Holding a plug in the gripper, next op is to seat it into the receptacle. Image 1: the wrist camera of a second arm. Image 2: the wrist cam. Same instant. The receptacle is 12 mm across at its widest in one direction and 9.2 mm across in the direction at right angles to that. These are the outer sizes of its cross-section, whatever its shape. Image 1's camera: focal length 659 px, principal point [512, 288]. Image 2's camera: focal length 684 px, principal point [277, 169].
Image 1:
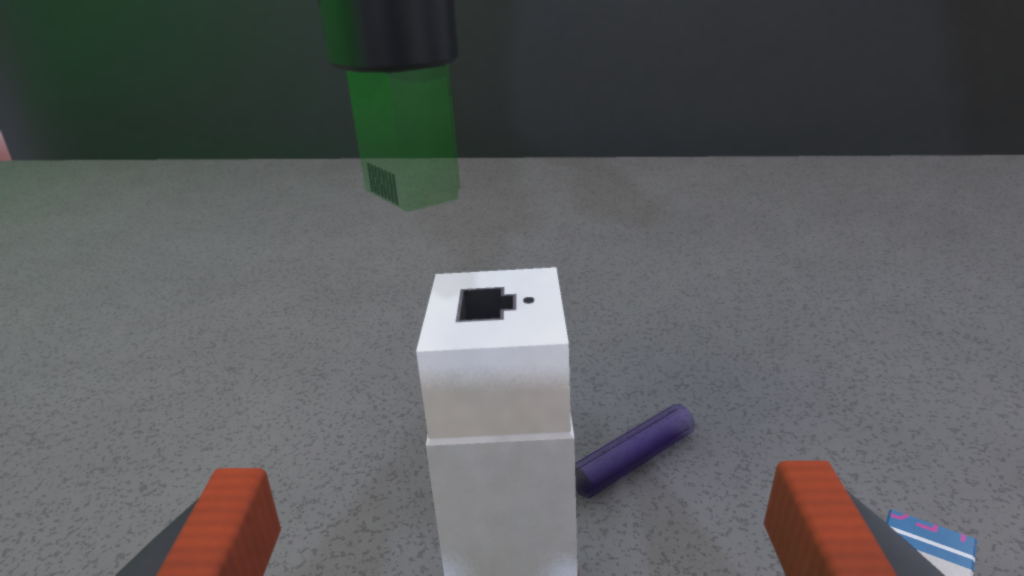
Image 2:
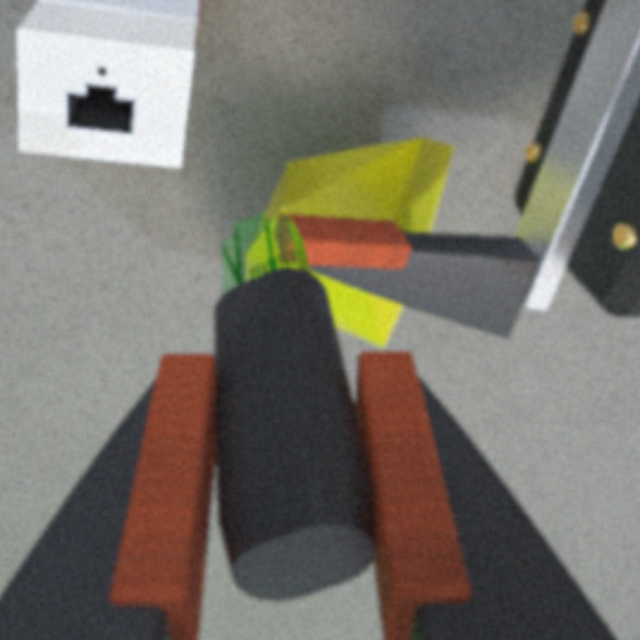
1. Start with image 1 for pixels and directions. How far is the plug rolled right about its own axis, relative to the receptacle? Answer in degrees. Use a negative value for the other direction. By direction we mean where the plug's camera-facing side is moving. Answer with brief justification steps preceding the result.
Across its tip, its midline runs from [376, 203] to [442, 188]
Matched to the receptacle, that would run from [373, 198] to [447, 193]
So it's rolled about 34° right
So: 34
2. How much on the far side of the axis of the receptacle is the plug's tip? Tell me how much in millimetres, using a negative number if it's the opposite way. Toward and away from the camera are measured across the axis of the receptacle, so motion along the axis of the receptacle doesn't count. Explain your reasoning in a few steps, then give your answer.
Image 1: tip at [410, 195], receptacle at [481, 303]
Image 2: tip at [262, 242], receptacle at [100, 113]
Let g be the gap along the axis, d the offset away from image 1's camera, and s the offset to the right in image 1
s ≈ -8.4 mm
In image 1 it looks 13.6 mm out along the axis: 0.9 g + 0.44 d + 0.02 s = 13.6
In image 2 it looks 29.5 mm across the axis (right is positive): -0.95 d - 0.32 s = 29.5
Solving: g = 29.1 mm, d = -28.2 mm
So: -28.2
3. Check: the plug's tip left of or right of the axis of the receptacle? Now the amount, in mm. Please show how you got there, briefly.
Tip at [410, 195], receptacle at [481, 303]
Gap along the axis ≈ 29.2 mm
Pushed straight in, it lands at [436, 399]
Its miss has a component of 53.3 px left
Scale that way ≈ 6.36 px/mm
Offset = 53.3 / 6.36 = 8.4 mm
So: left, 8.4 mm
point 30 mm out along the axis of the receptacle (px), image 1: [466, 134]
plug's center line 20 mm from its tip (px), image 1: [386, 14]
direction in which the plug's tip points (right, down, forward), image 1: [0.06, 0.90, 0.42]
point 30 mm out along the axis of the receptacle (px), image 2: [73, 201]
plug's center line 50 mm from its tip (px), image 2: [302, 551]
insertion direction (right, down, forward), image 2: [-0.09, -0.50, 0.86]
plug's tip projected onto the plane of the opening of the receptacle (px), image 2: [251, 153]
